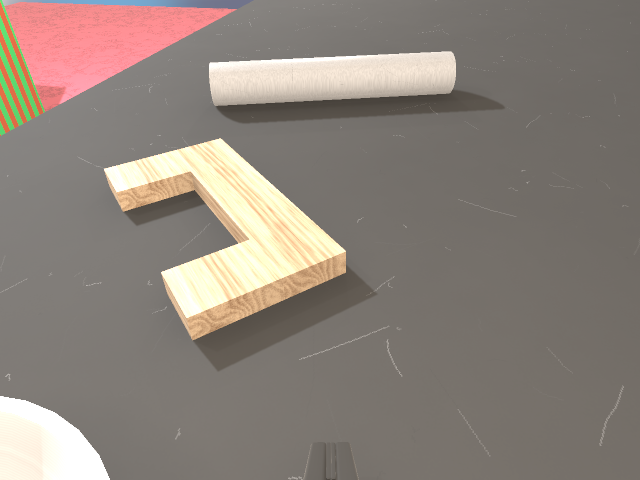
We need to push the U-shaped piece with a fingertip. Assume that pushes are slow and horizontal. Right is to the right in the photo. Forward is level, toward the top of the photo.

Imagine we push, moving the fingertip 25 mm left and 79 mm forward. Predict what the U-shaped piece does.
It slides along with almost no turn.

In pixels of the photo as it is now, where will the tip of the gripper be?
[265, 269]
